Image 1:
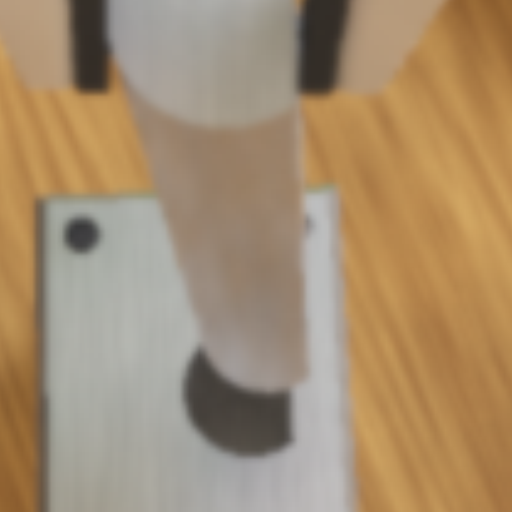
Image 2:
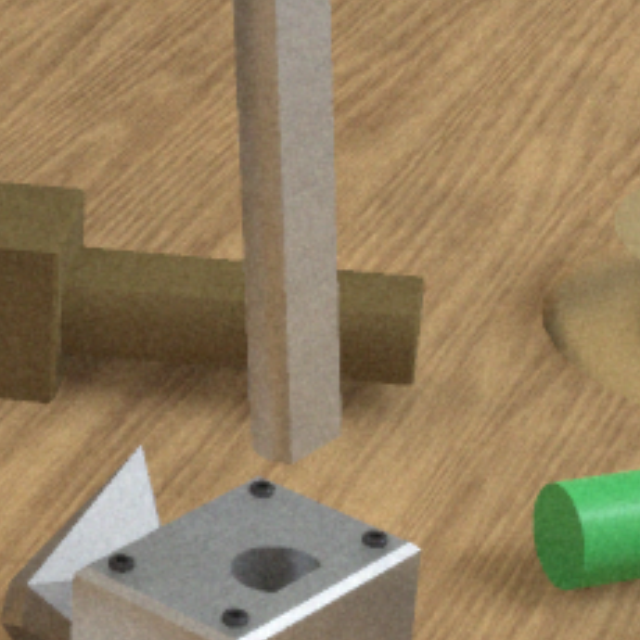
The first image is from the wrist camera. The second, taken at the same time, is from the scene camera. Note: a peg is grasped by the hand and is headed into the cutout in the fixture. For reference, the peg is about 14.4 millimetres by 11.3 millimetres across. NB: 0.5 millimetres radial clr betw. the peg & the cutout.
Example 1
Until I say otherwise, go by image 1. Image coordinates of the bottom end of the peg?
[268, 320]
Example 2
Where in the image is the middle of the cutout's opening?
[250, 389]
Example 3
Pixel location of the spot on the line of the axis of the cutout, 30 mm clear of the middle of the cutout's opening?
[256, 314]
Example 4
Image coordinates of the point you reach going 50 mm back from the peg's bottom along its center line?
[251, 197]
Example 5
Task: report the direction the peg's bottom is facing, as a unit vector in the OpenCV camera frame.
[0.04, 0.27, 0.96]
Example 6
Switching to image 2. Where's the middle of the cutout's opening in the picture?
[276, 569]
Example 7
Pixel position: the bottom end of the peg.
[297, 442]
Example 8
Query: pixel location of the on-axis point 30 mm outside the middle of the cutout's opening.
[288, 404]
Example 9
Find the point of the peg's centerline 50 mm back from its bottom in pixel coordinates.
[287, 149]
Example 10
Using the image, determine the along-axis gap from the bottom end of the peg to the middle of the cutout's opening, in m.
0.0235 m
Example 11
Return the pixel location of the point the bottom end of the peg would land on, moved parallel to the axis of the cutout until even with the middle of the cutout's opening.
[287, 570]
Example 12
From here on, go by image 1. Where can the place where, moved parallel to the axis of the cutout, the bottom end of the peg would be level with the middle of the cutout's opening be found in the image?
[262, 378]
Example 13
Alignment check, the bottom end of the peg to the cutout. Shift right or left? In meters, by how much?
Left, 0.0014 m
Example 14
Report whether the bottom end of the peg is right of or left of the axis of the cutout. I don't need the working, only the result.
Right
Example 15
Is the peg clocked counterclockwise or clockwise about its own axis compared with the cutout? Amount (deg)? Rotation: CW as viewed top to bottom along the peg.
Clockwise, 2°
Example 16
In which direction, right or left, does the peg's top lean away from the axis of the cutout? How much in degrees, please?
Left, 3°
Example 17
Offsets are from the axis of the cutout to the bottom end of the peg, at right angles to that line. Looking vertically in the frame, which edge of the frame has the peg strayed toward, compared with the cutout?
The top edge
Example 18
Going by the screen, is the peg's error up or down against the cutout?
The error is up on the screen.
